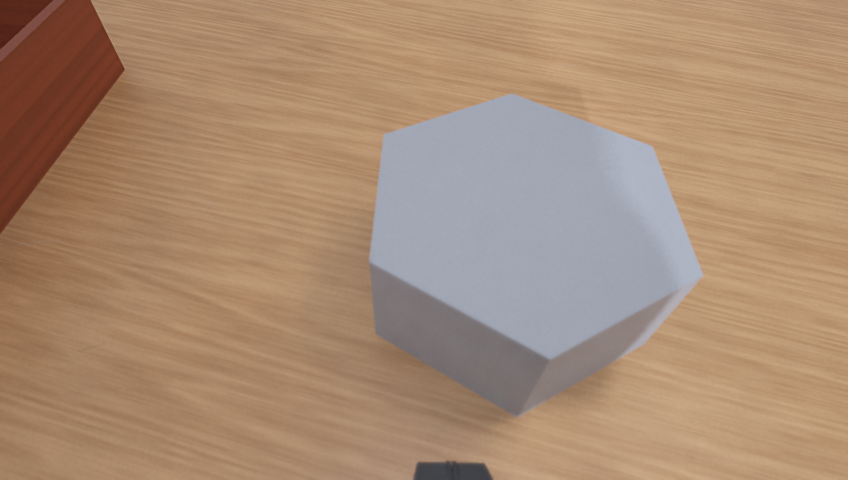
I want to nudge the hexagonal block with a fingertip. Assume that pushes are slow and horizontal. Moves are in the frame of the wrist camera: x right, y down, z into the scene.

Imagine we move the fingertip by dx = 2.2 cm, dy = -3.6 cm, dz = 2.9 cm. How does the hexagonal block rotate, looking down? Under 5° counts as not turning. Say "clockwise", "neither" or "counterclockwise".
counterclockwise
